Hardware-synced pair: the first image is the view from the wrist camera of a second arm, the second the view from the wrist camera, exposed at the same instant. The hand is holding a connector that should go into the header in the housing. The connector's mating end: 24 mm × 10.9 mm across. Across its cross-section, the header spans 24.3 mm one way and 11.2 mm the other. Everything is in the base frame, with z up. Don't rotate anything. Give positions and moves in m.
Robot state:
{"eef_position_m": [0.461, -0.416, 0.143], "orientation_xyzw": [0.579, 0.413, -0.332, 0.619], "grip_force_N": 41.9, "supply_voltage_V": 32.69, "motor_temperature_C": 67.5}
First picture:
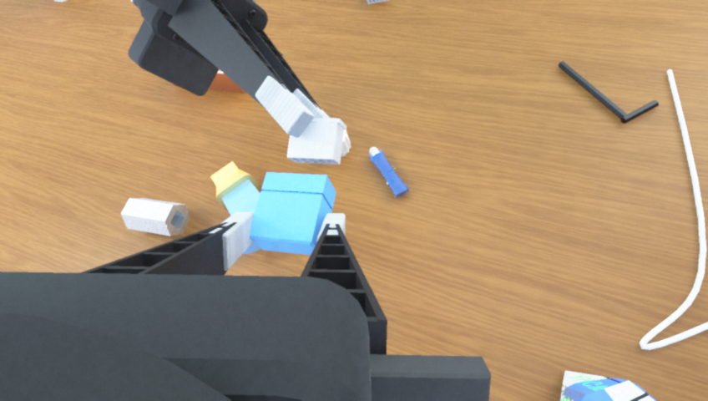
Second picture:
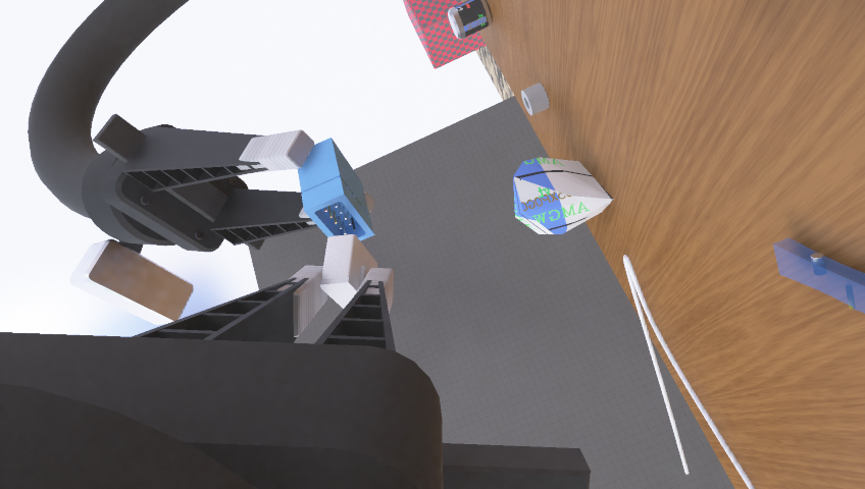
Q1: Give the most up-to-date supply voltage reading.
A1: 32.69 V
